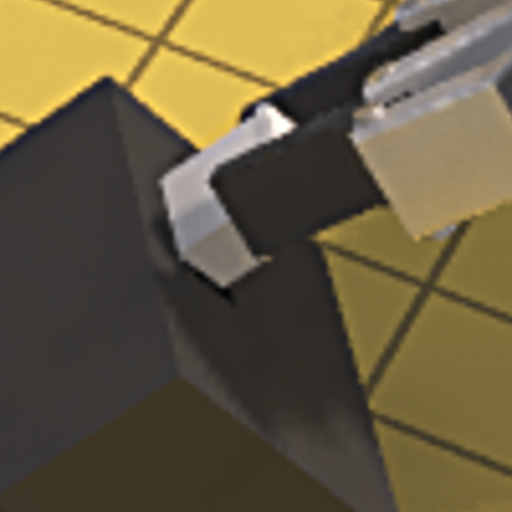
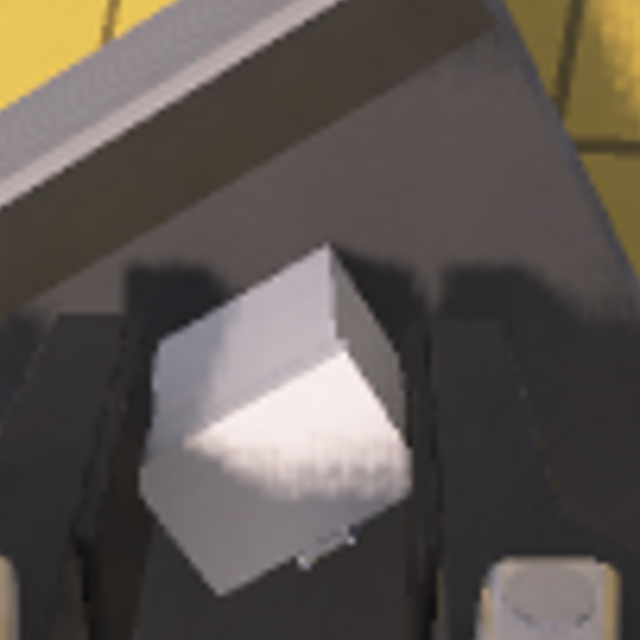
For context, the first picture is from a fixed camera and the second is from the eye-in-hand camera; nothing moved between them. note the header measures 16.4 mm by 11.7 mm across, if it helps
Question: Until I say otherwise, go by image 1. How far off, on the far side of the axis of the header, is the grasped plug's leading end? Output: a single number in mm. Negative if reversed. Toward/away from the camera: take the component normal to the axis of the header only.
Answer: -1
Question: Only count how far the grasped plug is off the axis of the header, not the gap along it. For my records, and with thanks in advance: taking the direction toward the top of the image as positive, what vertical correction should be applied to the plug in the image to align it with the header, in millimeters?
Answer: -3 mm
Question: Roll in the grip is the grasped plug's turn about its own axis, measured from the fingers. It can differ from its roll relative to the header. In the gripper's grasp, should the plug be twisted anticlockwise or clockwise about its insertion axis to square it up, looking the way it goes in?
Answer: Clockwise
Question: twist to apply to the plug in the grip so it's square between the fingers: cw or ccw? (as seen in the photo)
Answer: cw
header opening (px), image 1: (202, 250)
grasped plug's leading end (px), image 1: (189, 234)
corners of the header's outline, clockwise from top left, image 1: (170, 193), (215, 230), (235, 307), (189, 270)
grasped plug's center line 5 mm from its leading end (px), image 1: (215, 216)
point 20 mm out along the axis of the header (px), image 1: (306, 180)
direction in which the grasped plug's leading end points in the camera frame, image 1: [-0.75, 0.57, 0.33]
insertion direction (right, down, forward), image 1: [-0.75, 0.57, 0.33]
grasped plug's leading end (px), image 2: (279, 348)
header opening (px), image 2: (286, 385)
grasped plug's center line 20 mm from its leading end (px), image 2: (279, 471)
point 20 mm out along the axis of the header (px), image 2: (287, 512)
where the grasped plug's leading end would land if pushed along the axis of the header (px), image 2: (279, 348)
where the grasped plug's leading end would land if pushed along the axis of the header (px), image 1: (189, 234)
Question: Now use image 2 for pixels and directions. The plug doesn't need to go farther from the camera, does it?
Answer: Yes, it does.
